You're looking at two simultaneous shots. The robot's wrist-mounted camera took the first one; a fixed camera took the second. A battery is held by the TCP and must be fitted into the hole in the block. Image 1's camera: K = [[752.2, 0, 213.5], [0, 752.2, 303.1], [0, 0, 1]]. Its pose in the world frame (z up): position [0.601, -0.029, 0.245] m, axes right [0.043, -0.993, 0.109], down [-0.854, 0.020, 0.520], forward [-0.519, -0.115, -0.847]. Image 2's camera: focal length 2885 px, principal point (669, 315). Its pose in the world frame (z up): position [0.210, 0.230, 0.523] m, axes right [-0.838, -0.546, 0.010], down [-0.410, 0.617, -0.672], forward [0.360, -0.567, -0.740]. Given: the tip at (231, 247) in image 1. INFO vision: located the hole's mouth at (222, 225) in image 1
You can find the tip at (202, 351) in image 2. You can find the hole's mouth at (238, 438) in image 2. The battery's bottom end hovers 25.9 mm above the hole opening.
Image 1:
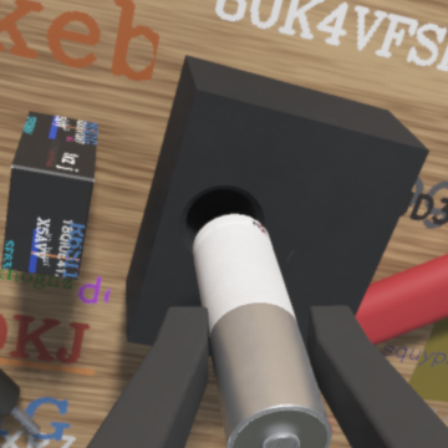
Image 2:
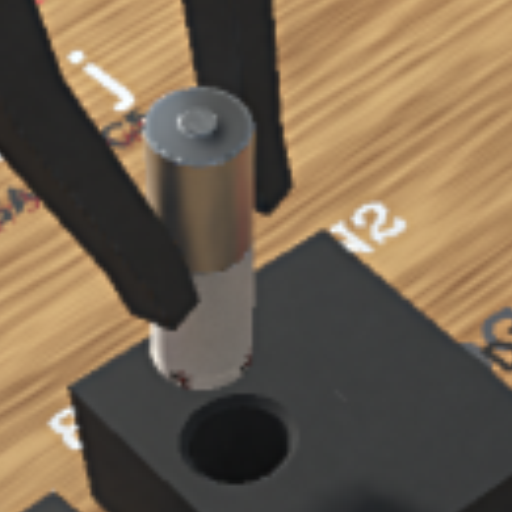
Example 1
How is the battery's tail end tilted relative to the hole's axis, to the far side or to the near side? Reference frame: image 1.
Far side
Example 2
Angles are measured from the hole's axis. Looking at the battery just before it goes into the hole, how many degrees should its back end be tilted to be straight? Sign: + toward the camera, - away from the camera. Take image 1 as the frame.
+6.4°
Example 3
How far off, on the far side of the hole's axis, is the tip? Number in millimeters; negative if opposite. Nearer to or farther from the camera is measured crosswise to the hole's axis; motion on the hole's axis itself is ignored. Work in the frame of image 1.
-5.7
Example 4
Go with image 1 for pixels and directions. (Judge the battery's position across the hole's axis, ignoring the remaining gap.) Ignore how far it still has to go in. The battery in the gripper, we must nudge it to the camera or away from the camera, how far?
Away from the camera, 5.7 mm.
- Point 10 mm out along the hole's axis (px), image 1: (226, 240)
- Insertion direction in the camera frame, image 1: [-0.11, -0.52, 0.85]
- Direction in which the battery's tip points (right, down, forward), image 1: [-0.12, -0.61, 0.78]
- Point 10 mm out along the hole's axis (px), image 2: (234, 409)
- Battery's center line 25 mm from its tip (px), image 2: (201, 275)
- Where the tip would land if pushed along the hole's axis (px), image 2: (215, 430)
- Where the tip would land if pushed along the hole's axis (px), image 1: (220, 207)
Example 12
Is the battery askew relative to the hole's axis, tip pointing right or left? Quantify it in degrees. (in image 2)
5.1° left
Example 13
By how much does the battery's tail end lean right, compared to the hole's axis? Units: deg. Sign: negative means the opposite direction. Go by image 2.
5.1
